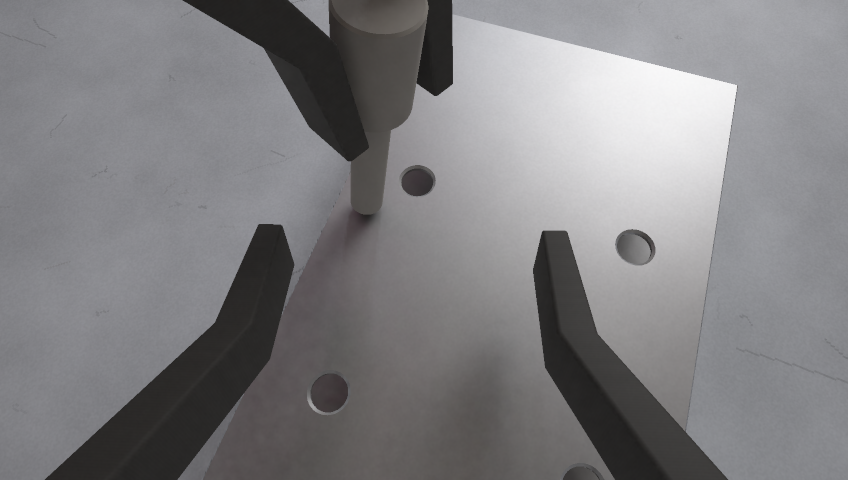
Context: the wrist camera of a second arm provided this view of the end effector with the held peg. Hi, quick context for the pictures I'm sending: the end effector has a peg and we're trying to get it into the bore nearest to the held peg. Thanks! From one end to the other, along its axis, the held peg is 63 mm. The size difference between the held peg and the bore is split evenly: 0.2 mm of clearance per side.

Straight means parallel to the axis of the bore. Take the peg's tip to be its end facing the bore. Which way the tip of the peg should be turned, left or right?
It should be turned to the right.
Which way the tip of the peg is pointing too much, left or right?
It points too much to the left.
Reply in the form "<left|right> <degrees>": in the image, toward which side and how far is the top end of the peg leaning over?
right 9
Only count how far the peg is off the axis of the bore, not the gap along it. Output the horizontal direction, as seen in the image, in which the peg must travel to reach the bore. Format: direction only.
right
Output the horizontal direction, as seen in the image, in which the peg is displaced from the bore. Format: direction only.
left
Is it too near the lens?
Yes
